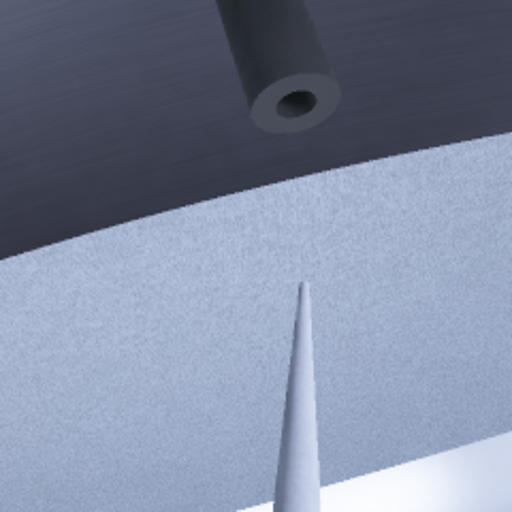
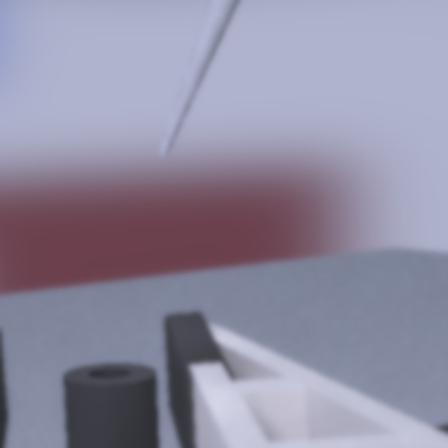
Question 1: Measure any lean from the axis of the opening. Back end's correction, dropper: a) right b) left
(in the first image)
a
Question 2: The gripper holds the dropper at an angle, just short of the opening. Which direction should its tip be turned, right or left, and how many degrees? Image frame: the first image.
Left, 13 degrees
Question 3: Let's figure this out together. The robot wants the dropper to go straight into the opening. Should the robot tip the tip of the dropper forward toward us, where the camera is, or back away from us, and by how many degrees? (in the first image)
Forward toward us, 21 degrees.
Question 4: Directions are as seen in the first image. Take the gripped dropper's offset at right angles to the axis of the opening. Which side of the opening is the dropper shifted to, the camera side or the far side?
The camera side, 8 mm.
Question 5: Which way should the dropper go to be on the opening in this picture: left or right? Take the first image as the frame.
right
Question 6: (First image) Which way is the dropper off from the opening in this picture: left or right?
left
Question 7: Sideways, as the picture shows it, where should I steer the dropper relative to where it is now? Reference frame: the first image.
Further right
